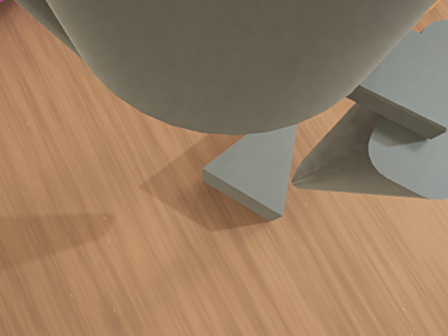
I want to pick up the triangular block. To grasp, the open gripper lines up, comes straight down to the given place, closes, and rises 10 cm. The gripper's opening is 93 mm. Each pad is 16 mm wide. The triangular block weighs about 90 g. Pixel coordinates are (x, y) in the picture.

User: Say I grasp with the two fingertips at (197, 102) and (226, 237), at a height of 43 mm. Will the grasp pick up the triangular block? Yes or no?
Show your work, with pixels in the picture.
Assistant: Way in: clear.
Between the pads: nothing. They close 4 mm short of it.
Answer: No
